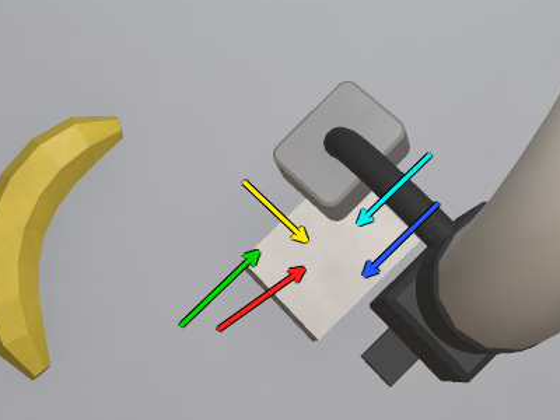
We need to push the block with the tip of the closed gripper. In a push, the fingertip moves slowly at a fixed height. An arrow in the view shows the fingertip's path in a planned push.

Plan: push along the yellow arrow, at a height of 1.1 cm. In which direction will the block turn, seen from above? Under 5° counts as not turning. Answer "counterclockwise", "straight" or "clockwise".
straight
